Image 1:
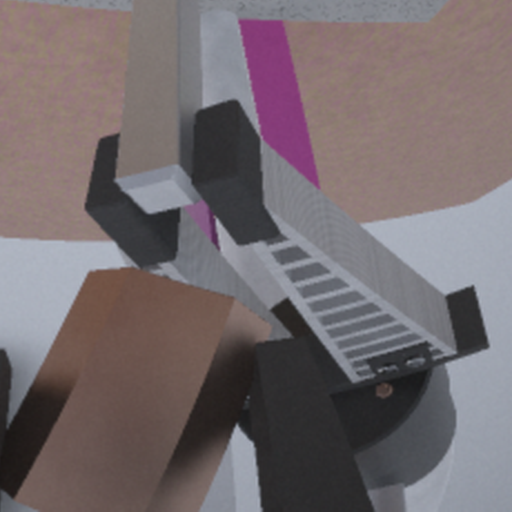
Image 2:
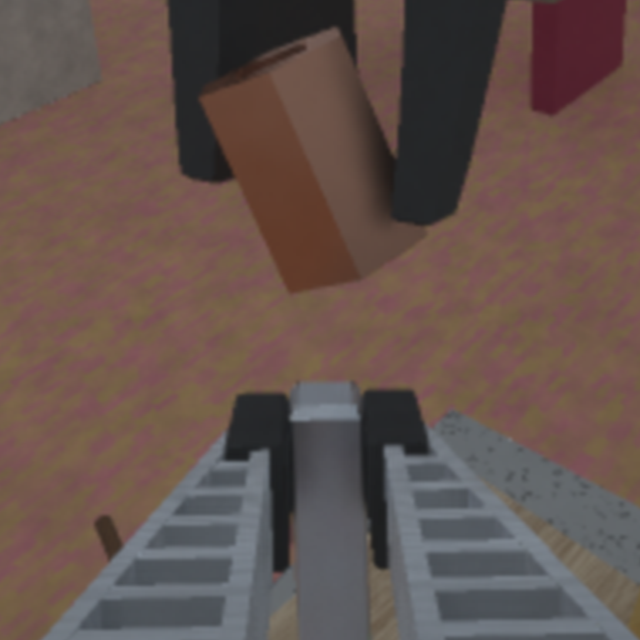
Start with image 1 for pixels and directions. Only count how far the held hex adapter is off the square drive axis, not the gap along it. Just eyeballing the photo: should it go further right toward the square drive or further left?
It should go further left.
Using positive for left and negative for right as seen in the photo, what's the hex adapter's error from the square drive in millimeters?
-4 mm
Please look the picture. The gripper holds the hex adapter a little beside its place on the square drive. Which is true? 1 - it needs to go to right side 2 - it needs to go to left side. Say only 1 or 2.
2
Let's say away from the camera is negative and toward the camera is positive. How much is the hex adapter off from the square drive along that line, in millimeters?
+6 mm
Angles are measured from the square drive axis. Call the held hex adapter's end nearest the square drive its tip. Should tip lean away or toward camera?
away
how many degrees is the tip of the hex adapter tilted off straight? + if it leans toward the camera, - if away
+12°
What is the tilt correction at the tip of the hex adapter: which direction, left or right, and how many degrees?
Left, 18°
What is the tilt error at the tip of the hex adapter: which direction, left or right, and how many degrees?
Right, 18°
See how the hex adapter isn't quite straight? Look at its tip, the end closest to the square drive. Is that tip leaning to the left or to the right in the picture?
Right
